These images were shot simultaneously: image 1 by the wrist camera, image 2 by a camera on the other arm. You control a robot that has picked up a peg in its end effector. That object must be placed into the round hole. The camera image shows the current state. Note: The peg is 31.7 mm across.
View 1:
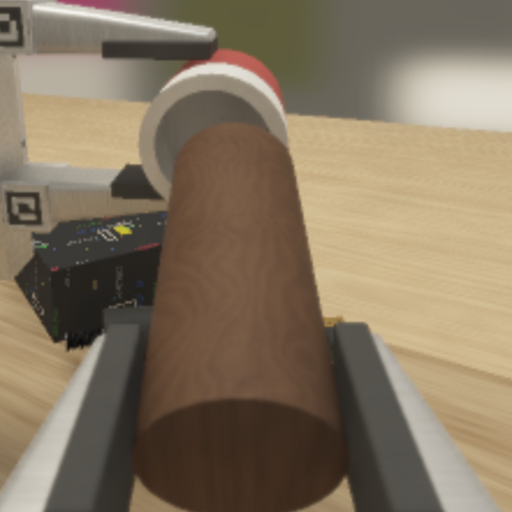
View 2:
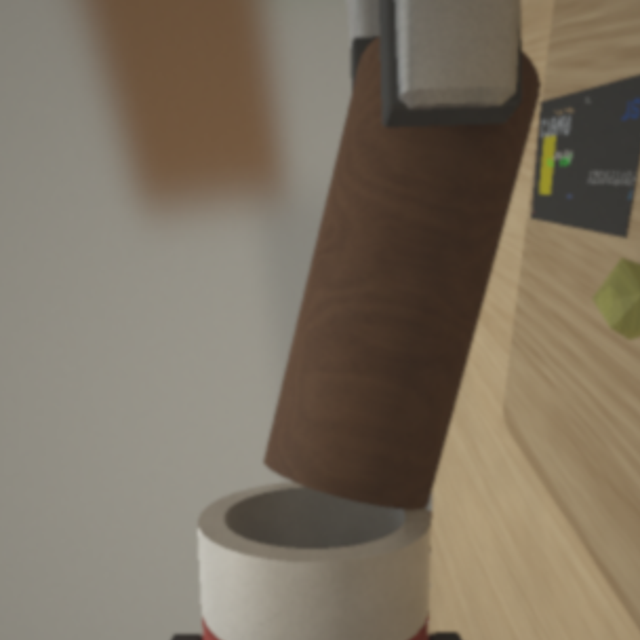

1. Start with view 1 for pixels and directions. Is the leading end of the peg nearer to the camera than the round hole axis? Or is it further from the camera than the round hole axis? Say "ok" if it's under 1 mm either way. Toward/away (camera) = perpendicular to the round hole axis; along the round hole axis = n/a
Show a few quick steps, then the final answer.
View 1: tip at [233, 174], round hole at [212, 148]
View 2: tip at [345, 479], round hole at [314, 512]
Let g be the gap along the axis, d the offset away from view 1's camera, and s the offset to the right in view 1
s ≈ 7.0 mm
In view 1 it looks 5.2 mm out along the axis: 0.33 g + 0.94 d - 0.07 s = 5.2
In view 2 it looks 6.0 mm out along the axis: 0.94 g - 0.07 d + 0.32 s = 6.0
Solving: g = 4.3 mm, d = 4.5 mm
=> further

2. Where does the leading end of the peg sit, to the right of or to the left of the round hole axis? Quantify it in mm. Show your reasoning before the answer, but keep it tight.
Tip at [233, 174], round hole at [212, 148]
Gap along the axis ≈ 4.3 mm
Pushed straight in, it lands at [234, 168]
Its miss has a component of 25.8 px to the right
Scale that way ≈ 3.71 px/mm
Offset = 25.8 / 3.71 = 7.0 mm
=> right, 7.0 mm

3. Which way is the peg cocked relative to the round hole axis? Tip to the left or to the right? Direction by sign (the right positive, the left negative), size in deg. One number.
-7

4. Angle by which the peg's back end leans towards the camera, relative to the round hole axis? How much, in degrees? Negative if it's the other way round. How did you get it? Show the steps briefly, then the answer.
Tip at [233, 174]
50 mm back along its center line: [237, 337]
If it were straight, that would be at [217, 280]
The difference has a component of 56.5 px further from the camera
At about 4.89 px/mm, that's 56.5 / 4.89 = 11.6 mm
Its back end leans asin(11.6 / 50) = 13° that way, so its tip points nearer to the camera
=> -13

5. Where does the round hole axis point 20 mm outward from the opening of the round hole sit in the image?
[204, 175]

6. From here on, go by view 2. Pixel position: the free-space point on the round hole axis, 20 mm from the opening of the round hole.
[313, 400]

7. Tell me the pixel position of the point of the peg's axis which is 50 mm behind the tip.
[413, 214]

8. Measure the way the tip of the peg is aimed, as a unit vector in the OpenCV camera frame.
[-0.24, 0.97, 0.08]

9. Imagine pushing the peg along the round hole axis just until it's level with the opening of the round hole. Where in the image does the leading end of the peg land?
[345, 501]
